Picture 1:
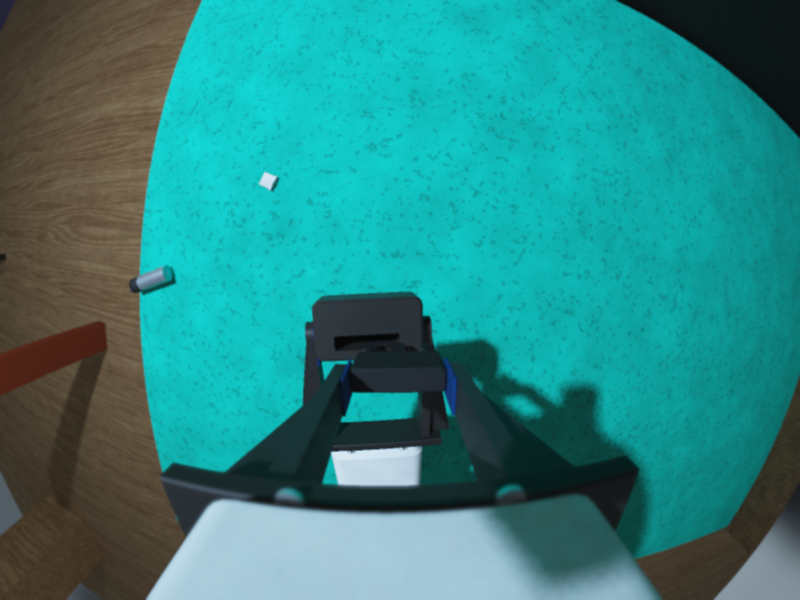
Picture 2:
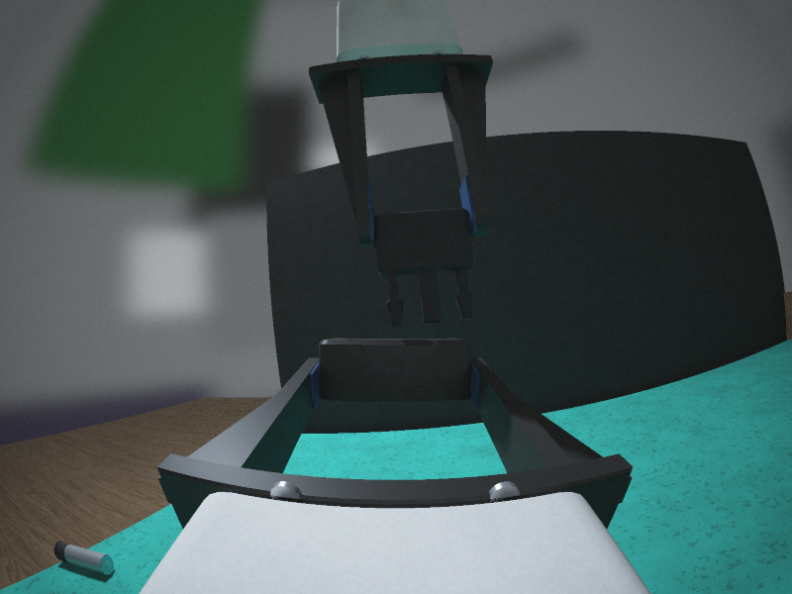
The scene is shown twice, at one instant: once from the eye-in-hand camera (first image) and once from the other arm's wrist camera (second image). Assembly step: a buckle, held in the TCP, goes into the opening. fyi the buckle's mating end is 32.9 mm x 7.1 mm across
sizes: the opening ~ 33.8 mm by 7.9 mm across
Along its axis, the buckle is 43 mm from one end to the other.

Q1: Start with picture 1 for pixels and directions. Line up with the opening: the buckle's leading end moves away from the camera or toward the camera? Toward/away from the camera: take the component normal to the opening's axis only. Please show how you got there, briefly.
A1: Picture 1: leading end at [397, 349], opening at [367, 342]
Picture 2: leading end at [432, 322], opening at [392, 339]
Let g be the gap along the axis, d the offset away from picture 1's camera, and s the offset to the right in picture 1
s ≈ 14.5 mm
In picture 1 it looks 3.9 mm out along the axis: 0.27 g + 0.95 d - 0.15 s = 3.9
In picture 2 it looks 6.4 mm out along the axis: 1.0 g - 0.03 d = 6.4
Solving: g = 6.5 mm, d = 4.5 mm
=> toward
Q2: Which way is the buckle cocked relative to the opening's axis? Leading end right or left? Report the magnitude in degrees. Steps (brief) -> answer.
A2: Leading end at [397, 349]
30 mm back along its center line: [398, 370]
If it were straight, that would be at [404, 371]
The difference has a component of 6.3 px left
At about 2.45 px/mm, that's 6.3 / 2.45 = 2.6 mm
Its back end leans asin(2.6 / 30) = 5° that way, so its leading end points right
=> 5° right
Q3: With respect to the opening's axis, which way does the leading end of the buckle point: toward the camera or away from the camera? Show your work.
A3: Leading end at [397, 349]
30 mm back along its center line: [398, 370]
If it were straight, that would be at [404, 371]
The difference has a component of 2.1 px toward the camera
At about 2.27 px/mm, that's 2.1 / 2.27 = 0.9 mm
Its back end leans asin(0.9 / 30) = 2° that way, so its leading end points away from the camera
=> away
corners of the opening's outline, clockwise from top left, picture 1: [333, 336], [399, 332], [400, 347], [334, 351]
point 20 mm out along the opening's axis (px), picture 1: [367, 354]
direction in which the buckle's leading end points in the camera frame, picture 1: [-0.01, -0.15, 0.99]
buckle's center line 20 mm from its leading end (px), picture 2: [426, 270]
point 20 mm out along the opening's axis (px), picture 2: [392, 287]
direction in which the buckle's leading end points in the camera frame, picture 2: [0.09, 0.99, -0.11]
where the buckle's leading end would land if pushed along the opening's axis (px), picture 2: [432, 339]
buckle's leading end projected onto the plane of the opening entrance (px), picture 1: [396, 346]
